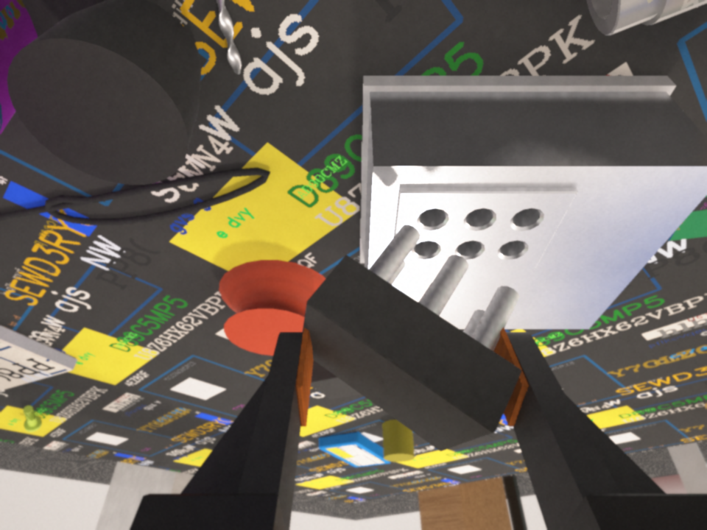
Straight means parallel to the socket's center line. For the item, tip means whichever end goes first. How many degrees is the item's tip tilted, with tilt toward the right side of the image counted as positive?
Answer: 31.8°
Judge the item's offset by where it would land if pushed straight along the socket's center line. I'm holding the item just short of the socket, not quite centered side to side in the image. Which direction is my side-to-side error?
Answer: Leftward.
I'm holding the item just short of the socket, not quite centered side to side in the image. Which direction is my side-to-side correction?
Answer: Rightward.
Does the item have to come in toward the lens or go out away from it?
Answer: out
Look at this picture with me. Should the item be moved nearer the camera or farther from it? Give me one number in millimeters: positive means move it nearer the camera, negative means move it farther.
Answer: -10.0 mm
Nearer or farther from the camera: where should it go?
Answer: farther
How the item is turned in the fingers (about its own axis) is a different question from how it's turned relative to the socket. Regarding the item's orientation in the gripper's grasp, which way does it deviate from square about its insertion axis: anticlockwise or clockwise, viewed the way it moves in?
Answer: Clockwise
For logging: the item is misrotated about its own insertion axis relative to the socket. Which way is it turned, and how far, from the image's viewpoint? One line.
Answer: clockwise 11.5 degrees
